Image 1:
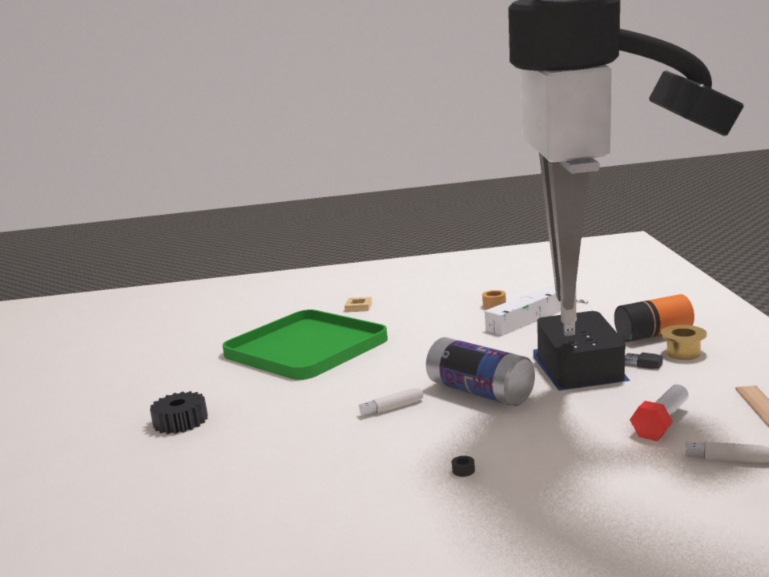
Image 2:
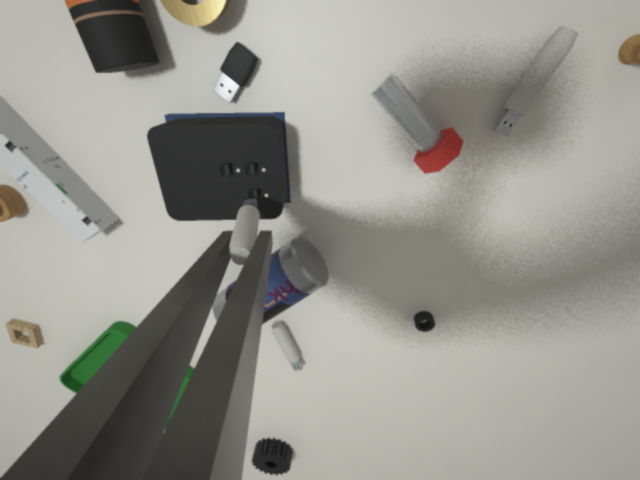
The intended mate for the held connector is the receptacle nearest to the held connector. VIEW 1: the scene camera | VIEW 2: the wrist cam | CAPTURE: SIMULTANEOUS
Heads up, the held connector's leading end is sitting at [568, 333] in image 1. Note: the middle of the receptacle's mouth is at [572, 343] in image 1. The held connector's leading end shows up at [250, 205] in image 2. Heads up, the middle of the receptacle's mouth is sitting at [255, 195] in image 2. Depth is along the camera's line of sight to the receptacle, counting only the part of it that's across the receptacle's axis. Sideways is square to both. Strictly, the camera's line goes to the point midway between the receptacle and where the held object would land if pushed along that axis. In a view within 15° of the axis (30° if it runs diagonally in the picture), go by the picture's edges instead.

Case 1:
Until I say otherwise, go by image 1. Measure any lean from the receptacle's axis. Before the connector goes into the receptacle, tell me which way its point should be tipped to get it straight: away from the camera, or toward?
Toward
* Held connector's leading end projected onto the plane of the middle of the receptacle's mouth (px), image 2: [253, 199]

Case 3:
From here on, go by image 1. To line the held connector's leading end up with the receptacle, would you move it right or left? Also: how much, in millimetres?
Right, 3.0 mm
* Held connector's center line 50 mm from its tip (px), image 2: [241, 253]
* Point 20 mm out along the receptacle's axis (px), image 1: [572, 320]
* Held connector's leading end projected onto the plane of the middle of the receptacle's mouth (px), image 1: [569, 343]
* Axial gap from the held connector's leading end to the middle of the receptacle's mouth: 8.9 mm
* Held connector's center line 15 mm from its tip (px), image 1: [568, 317]
